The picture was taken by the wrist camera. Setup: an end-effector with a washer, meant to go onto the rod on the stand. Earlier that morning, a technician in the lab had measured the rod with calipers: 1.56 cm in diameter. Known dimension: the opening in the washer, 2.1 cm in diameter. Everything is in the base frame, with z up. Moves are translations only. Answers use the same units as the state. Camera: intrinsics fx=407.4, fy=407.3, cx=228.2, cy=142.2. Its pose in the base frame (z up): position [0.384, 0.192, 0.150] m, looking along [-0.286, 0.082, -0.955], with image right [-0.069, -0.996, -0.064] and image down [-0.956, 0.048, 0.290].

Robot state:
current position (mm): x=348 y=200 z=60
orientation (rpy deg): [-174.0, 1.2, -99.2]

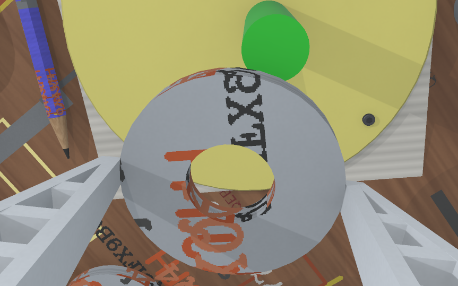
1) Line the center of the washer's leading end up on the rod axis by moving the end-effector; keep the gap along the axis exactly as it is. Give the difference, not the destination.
x=28 y=-12 z=3
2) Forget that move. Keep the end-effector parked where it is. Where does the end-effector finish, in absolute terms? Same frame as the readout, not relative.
x=348 y=200 z=60
